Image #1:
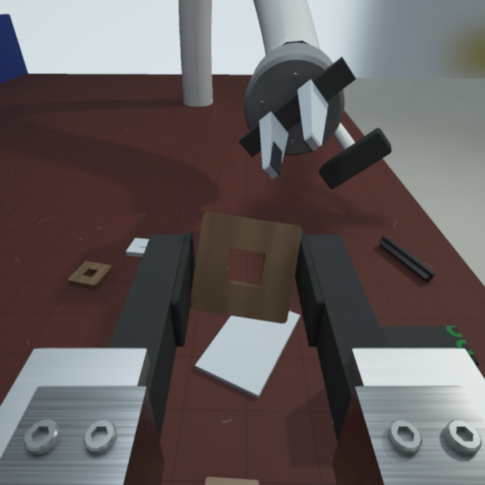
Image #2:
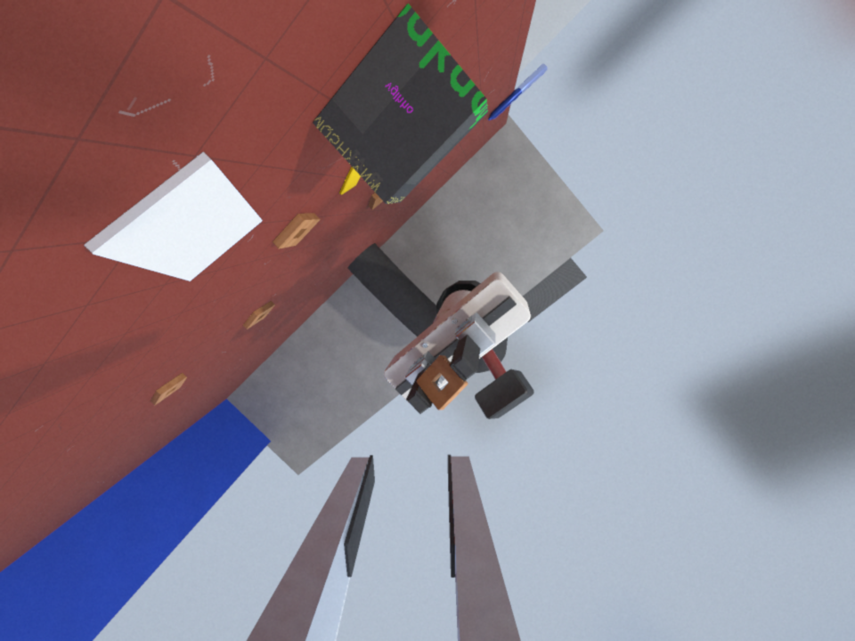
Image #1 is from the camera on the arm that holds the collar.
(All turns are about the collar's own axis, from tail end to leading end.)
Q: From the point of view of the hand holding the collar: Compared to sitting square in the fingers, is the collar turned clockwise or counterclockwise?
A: clockwise
